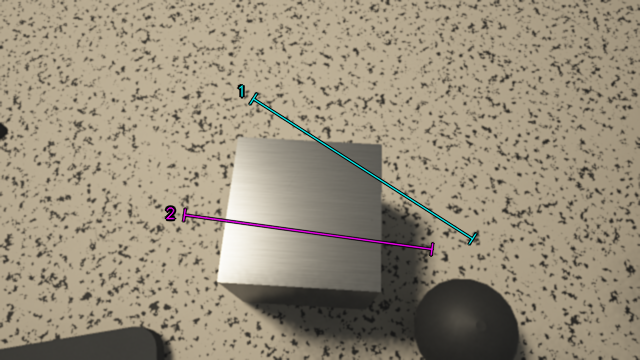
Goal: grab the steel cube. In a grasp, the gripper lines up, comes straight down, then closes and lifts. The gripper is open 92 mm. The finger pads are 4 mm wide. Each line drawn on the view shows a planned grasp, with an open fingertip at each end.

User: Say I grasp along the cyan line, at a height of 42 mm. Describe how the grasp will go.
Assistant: It slips out as the fingers close.

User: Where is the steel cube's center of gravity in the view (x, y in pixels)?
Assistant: (306, 229)
